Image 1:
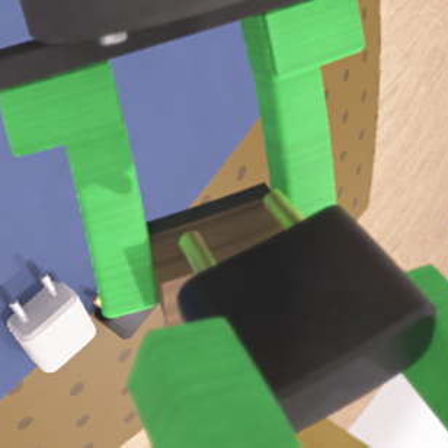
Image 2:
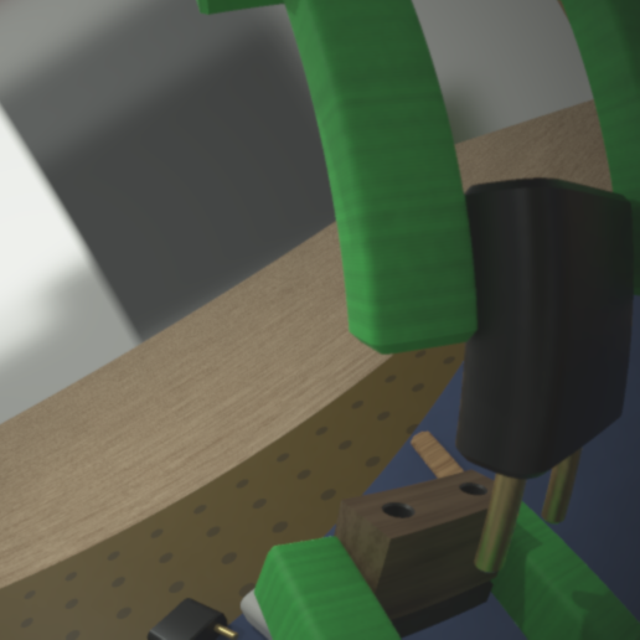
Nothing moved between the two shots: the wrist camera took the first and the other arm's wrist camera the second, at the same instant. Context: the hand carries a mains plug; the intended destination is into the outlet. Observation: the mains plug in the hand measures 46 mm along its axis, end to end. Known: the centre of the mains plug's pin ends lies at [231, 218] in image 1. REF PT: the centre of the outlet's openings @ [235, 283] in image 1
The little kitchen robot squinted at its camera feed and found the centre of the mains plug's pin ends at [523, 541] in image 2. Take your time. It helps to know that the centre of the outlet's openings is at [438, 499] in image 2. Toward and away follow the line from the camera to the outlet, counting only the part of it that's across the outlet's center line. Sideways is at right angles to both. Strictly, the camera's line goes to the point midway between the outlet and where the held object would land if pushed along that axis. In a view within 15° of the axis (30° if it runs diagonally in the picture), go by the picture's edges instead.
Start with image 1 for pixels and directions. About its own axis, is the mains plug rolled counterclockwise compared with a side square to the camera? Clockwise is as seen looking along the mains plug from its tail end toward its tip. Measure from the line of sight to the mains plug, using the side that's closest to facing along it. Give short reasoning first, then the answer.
Across its tip, its midline runs from [179, 243] to [280, 192]
Square to the camera, that would run from [185, 254] to [275, 180]
So it's rolled about 18° clockwise
=> No
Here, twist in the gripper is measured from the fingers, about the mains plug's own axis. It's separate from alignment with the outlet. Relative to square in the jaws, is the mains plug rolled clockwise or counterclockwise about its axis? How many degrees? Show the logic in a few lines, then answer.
Across its tip, its midline runs from [179, 243] to [280, 192]
Square in the fingers, that would run from [179, 221] to [278, 214]
So it's rolled about 27° counterclockwise
=> Counterclockwise, 27°
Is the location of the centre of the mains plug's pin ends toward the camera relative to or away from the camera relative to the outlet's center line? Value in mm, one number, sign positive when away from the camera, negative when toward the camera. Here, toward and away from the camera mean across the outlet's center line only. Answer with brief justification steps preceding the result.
Image 1: tip at [231, 218], outlet at [235, 283]
Image 2: tip at [523, 541], outlet at [438, 499]
Let g be the gap along the axis, d the offset away from image 1's camera, and s the offset to the right in image 1
s ≈ 5.7 mm
In image 1 it looks -11.9 mm out along the axis: 0.74 g + 0.67 d - 0.02 s = -11.9
In image 2 it looks 15.1 mm across the axis (right is positive): -0.92 d - 0.38 s = 15.1
Solving: g = 1.1 mm, d = -18.8 mm
=> -18.8
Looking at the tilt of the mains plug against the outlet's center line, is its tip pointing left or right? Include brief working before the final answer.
Tip at [231, 218]
30 mm back along its center line: [299, 316]
If it were straight, that would be at [289, 321]
The difference has a component of 11.4 px right
At about 6.24 px/mm, that's 11.4 / 6.24 = 1.8 mm
Its tail end leans asin(1.8 / 30) = 3° that way, so its tip points left
=> Left
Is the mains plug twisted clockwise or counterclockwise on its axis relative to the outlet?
Counterclockwise
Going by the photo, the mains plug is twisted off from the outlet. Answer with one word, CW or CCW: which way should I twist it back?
CW
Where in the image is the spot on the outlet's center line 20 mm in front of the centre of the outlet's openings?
[266, 348]
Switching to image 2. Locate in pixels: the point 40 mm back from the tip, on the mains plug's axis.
[561, 242]
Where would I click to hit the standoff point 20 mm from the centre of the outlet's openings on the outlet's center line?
[459, 381]
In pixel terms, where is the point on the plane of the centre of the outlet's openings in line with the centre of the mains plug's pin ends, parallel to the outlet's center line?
[521, 547]
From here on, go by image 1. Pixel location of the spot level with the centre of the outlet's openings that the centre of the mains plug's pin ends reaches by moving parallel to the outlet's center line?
[229, 215]
